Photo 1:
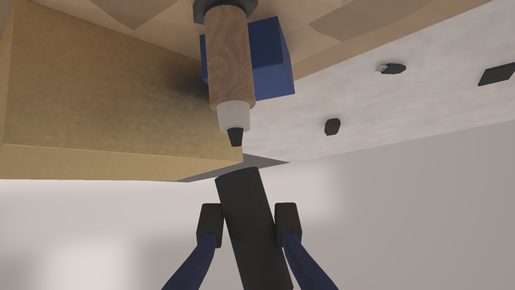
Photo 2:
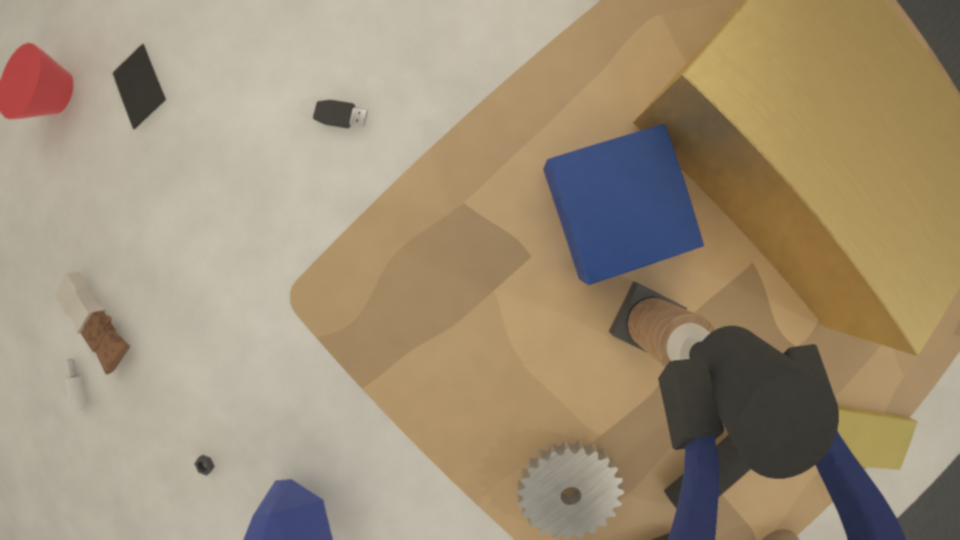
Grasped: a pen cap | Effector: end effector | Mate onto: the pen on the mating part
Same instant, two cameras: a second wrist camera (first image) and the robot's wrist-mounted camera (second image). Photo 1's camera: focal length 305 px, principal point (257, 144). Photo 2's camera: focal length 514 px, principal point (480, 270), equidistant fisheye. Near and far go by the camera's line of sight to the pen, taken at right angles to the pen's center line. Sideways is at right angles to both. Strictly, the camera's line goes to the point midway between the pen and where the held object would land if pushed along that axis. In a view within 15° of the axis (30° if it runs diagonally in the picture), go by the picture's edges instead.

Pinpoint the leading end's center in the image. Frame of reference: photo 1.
(236, 173)
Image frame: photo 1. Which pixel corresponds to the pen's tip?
(236, 145)
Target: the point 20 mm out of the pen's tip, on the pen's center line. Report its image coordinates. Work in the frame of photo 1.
(240, 189)
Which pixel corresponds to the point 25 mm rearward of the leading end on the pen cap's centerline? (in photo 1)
(251, 228)
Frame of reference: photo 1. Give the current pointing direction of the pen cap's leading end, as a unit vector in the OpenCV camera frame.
[-0.29, -0.94, 0.20]
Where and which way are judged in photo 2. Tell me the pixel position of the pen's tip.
(708, 358)
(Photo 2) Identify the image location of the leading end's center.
(729, 361)
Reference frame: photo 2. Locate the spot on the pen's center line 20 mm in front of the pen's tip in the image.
(735, 376)
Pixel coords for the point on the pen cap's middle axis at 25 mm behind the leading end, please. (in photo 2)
(752, 386)
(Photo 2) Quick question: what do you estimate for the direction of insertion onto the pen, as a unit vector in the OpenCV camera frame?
[0.07, -0.06, 1.00]
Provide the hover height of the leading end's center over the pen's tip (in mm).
12
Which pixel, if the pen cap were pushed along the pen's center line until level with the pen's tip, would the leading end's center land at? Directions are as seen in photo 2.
(713, 352)
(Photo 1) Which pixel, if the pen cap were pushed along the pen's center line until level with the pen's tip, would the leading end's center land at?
(233, 146)
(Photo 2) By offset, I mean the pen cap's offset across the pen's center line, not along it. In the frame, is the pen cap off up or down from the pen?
up
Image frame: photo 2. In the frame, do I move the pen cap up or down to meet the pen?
down
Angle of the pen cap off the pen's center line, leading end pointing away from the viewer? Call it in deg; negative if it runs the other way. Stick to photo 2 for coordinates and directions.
10
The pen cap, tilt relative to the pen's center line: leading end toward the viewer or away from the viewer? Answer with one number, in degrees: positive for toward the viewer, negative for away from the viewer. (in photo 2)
-10
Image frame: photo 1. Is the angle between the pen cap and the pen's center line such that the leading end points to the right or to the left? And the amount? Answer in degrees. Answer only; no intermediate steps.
11 degrees left
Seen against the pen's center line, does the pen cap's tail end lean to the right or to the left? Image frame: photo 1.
Right
